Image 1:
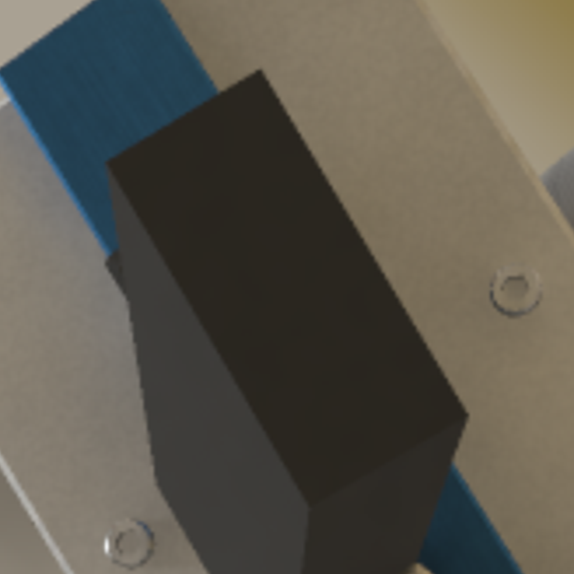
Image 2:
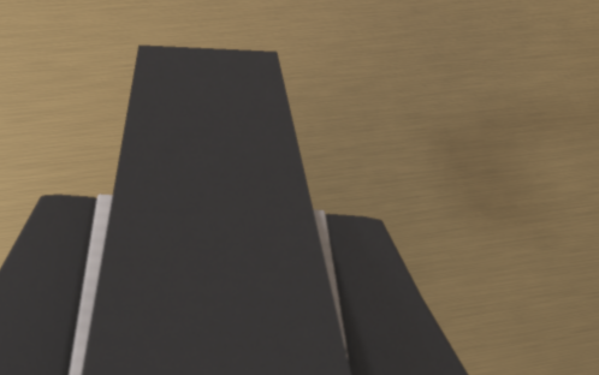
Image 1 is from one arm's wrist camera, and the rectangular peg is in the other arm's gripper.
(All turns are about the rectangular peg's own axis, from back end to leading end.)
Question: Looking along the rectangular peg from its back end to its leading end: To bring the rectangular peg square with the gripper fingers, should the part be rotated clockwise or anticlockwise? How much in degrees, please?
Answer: clockwise, 1°

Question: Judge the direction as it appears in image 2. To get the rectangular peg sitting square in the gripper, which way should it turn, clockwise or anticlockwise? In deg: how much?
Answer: clockwise, 1°

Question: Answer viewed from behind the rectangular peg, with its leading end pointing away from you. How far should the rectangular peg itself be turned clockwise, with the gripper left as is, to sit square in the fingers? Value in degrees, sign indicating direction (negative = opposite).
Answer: 1

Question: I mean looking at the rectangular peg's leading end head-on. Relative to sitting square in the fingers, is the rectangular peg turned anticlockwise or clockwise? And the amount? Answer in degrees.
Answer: clockwise, 1°
